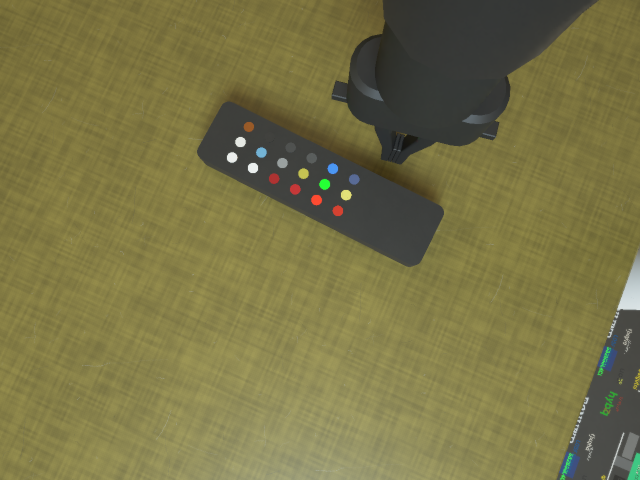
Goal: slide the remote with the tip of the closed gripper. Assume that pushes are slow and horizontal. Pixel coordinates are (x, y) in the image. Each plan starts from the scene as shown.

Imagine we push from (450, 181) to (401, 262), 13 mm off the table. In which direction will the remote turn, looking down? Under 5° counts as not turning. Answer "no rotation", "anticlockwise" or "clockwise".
clockwise

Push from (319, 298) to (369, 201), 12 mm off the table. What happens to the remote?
It slides, and turns counterclockwise by about 20° (seen from above).

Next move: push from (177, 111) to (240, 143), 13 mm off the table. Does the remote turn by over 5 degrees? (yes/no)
no
